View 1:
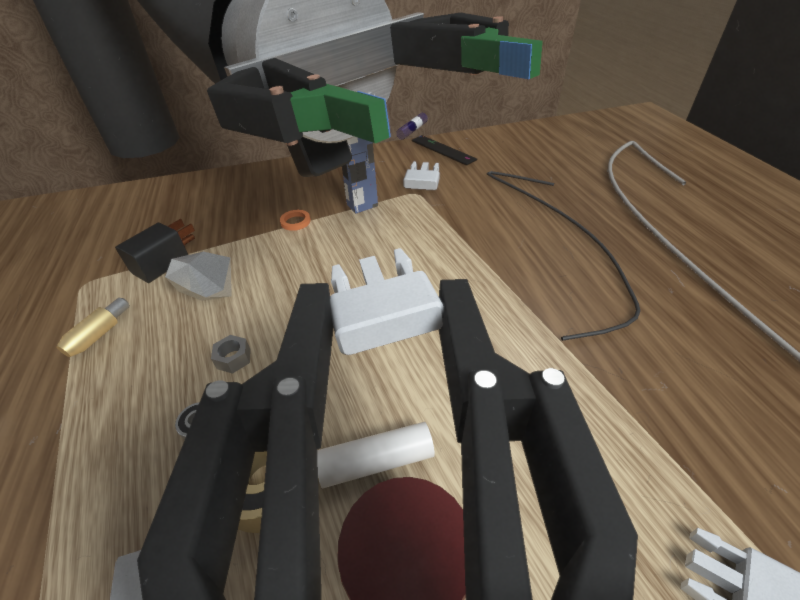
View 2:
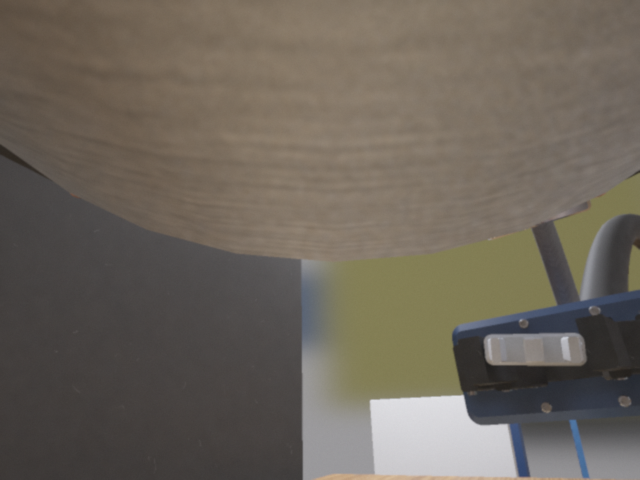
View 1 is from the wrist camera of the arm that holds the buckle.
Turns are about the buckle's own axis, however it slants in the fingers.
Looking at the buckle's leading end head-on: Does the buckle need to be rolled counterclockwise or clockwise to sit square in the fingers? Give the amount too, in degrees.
counterclockwise, 8.7 degrees

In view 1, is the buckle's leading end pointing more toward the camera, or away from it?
away

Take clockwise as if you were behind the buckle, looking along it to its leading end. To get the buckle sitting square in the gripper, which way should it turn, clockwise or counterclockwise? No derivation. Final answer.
clockwise
